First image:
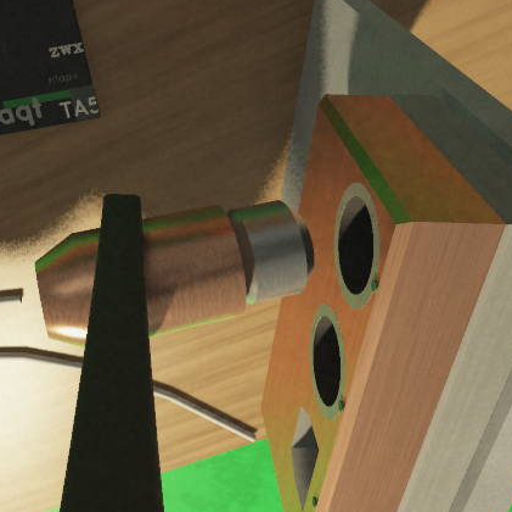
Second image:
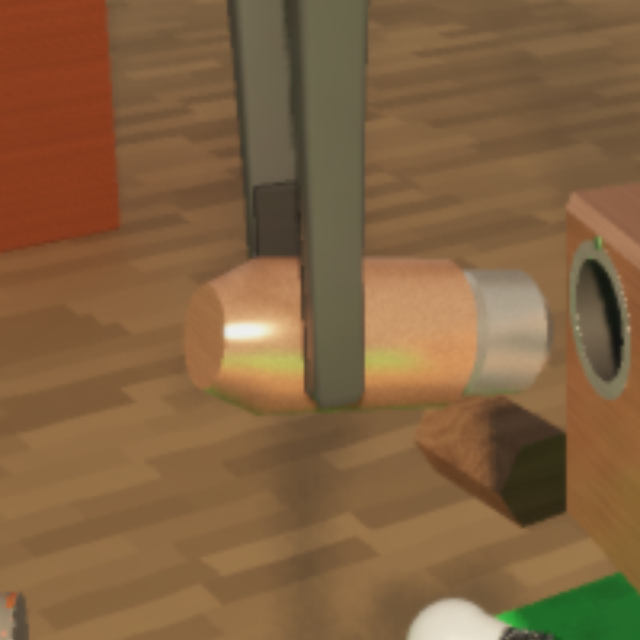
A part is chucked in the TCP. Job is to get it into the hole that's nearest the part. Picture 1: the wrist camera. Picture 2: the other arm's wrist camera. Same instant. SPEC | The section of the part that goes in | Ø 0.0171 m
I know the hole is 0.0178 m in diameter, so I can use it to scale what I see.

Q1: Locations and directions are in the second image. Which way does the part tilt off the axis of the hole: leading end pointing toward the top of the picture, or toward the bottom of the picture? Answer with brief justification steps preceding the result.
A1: Leading end at (531, 331)
30 mm back along its center line: (330, 334)
If it were straight, that would be at (316, 368)
The difference has a component of 30.2 px toward the top of the picture
At about 7.61 px/mm, that's 30.2 / 7.61 = 4.0 mm
Its back end leans asin(4.0 / 30) = 8° that way, so its leading end points toward the bottom of the picture
Answer: Down
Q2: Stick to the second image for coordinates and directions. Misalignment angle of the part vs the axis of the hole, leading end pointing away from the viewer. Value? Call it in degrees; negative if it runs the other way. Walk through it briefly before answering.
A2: If it were straight, the part would be seen about 71° from end-on
It's seen about 60° from end-on
Its back end leans 71 - 60 = 11° toward the viewer, so its leading end points away from the viewer
Answer: 11
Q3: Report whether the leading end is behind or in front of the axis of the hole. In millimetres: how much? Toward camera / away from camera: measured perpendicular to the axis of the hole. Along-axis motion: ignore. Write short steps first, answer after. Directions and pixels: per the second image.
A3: The second image: leading end at (531, 331), hole at (599, 320)
The first image: leading end at (299, 243), hole at (354, 245)
Let g be the gap along the axis, d the offset away from the second image's camera, and s the offset downward in the second image
s ≈ 0.0 mm
In the second image it looks 9.5 mm out along the axis: 0.94 g + 0.35 d = 9.5
In the first image it looks 0.0 mm across the axis (down is positive): -0.98 d - 0.18 s = 0.0
Solving: g = 10.1 mm, d = 0.0 mm
Answer: 0.0 mm
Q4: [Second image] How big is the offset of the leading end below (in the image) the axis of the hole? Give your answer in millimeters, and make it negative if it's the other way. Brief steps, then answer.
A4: Leading end at (531, 331), hole at (599, 320)
Gap along the axis ≈ 10.2 mm
Pushed straight in, it lands at (599, 319)
Its miss has a component of 0.3 px toward the top of the picture
Scale that way ≈ 7.05 px/mm
Offset = 0.3 / 7.05 = 0.0 mm
Answer: 0.0
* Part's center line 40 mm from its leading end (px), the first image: (82, 291)
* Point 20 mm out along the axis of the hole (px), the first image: (246, 241)
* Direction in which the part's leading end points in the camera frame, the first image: [0.97, -0.19, 0.16]
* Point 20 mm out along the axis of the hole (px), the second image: (462, 343)
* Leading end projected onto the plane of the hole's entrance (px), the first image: (354, 245)
